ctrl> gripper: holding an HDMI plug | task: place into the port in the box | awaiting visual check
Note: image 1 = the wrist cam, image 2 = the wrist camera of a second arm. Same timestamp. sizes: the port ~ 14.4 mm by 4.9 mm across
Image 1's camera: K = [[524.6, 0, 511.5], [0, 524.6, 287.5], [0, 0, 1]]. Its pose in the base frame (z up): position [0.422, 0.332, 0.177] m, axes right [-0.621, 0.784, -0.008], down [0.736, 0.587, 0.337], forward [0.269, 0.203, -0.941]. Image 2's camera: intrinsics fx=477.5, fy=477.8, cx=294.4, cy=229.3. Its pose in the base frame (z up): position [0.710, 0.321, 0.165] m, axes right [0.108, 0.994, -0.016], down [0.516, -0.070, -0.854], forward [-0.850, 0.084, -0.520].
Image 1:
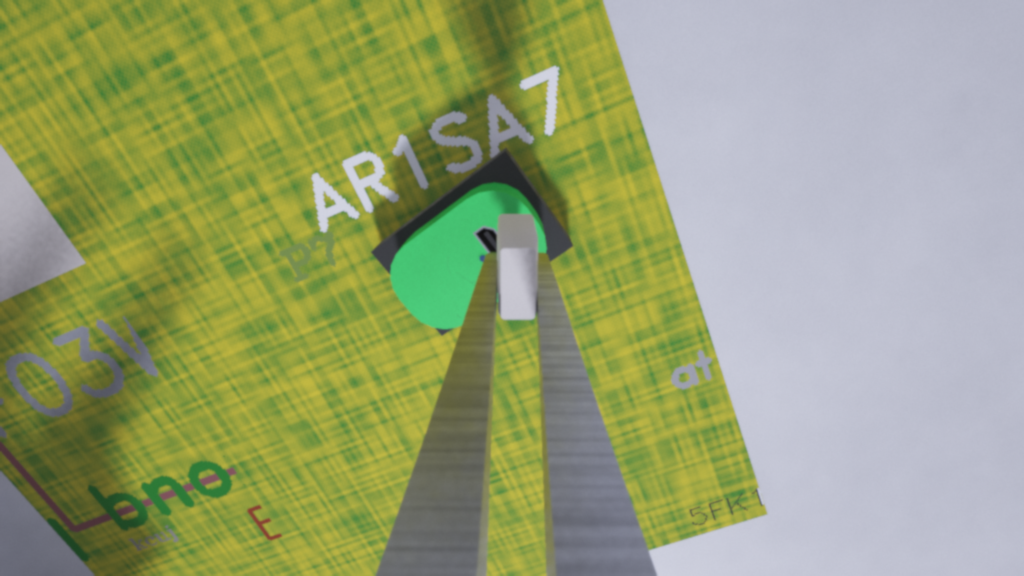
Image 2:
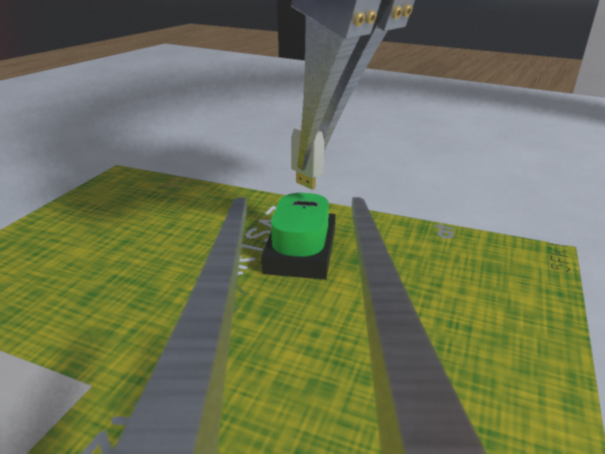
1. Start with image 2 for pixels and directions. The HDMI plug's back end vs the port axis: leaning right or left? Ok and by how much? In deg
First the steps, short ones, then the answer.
Tip at [306, 185]
10 mm back along its center line: [306, 170]
If it were straight, that would be at [306, 170]
The difference has a component of 0.4 px right
At about 1.68 px/mm, that's 0.4 / 1.68 = 0.2 mm
Its back end leans asin(0.2 / 10) = 1° that way, so its tip points left
Final answer: right, 1 degree
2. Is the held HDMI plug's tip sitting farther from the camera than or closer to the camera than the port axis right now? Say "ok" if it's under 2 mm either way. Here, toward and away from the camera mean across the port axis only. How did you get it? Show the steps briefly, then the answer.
Image 2: tip at [306, 185], port at [305, 203]
Image 1: tip at [515, 241], port at [496, 248]
Let g be the gap along the axis, d the offset away from image 2's camera, and s the offset to the right in image 2
s ≈ 0.6 mm
In image 2 it looks 11.0 mm out along the axis: 0.88 g + 0.47 d = 11.0
In image 1 it looks -2.5 mm out along the axis: 0.27 g - 0.76 d + 0.59 s = -2.5
Solving: g = 8.8 mm, d = 6.9 mm
Final answer: farther
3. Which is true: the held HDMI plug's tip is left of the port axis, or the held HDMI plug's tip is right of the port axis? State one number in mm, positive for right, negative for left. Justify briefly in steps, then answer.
Tip at [306, 185], port at [305, 203]
Gap along the axis ≈ 8.8 mm
Pushed straight in, it lands at [306, 198]
Its miss has a component of 1.0 px right
Scale that way ≈ 1.64 px/mm
Offset = 1.0 / 1.64 = 0.6 mm
Final answer: +0.6
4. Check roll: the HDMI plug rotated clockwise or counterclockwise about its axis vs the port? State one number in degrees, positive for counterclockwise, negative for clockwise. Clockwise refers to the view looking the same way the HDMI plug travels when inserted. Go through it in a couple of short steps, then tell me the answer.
Across its tip, its midline runs from [298, 181] to [314, 189]
Matched to the port, that would run from [295, 184] to [317, 186]
So it's rolled about 36° clockwise
Final answer: -36
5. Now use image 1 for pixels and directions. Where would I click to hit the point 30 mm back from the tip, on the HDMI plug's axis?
[517, 277]
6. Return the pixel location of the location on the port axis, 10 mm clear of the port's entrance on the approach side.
[495, 257]
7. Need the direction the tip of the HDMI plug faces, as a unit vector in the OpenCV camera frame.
[-0.01, -0.35, 0.94]
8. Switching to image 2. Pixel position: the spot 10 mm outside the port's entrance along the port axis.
[305, 188]
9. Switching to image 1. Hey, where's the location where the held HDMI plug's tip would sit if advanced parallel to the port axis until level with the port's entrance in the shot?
[515, 233]
